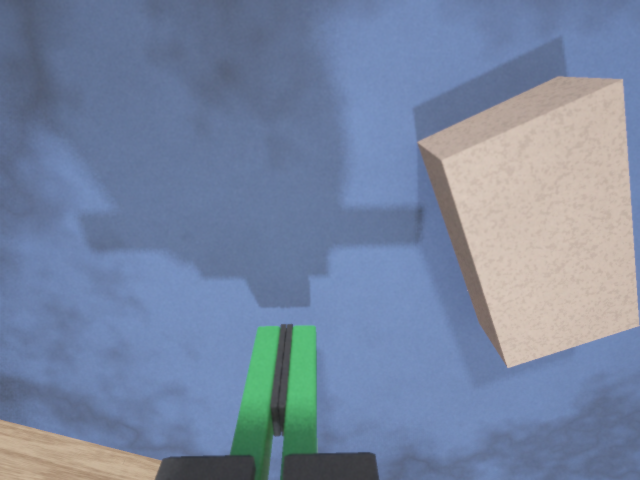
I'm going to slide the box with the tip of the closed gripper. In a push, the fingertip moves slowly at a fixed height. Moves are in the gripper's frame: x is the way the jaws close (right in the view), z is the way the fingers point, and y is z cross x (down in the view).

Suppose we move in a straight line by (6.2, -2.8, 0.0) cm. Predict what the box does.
It slides along with almost no turn.

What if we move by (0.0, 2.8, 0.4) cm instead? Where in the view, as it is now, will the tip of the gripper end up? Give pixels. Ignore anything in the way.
(293, 390)

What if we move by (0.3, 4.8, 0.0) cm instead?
(303, 437)

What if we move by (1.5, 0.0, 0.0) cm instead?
(338, 336)

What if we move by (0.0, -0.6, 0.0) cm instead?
(286, 321)

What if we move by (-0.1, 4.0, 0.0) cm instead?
(292, 422)
